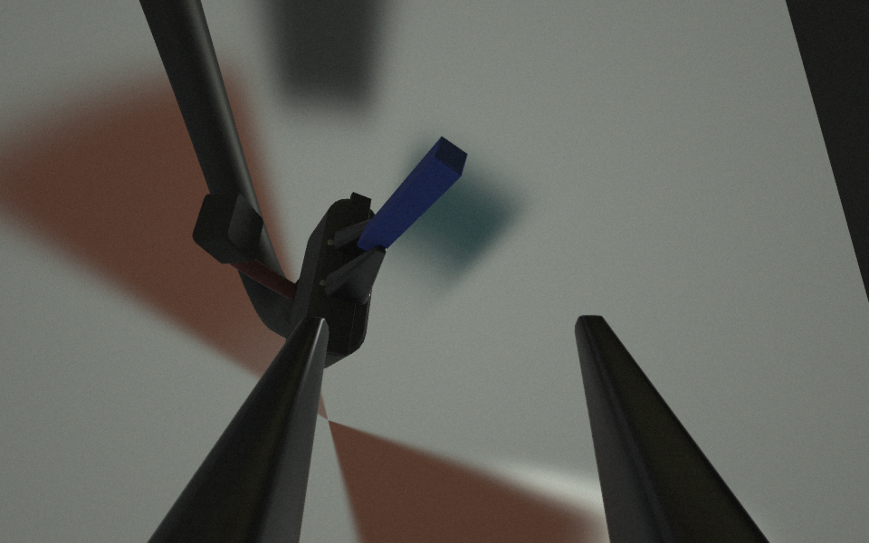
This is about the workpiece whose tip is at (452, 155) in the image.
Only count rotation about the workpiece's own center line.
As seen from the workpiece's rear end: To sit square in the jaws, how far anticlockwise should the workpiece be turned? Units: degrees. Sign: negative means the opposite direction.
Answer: -13

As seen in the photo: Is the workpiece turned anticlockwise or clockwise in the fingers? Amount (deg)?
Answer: 13 degrees clockwise

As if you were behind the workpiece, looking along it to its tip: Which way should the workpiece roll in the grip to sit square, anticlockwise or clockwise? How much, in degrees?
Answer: 13 degrees clockwise
